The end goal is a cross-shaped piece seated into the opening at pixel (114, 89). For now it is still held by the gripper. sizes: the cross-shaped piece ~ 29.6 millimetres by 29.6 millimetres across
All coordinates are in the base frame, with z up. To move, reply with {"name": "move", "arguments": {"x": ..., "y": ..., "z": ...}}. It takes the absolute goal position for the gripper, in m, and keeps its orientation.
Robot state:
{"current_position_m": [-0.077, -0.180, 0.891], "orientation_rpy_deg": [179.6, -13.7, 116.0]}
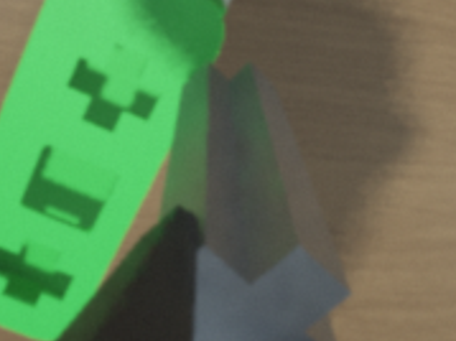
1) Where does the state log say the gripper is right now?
[-0.077, -0.180, 0.891]
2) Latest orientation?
[179.6, -13.7, 116.0]
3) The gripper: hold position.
{"name": "move", "arguments": {"x": -0.077, "y": -0.180, "z": 0.891}}
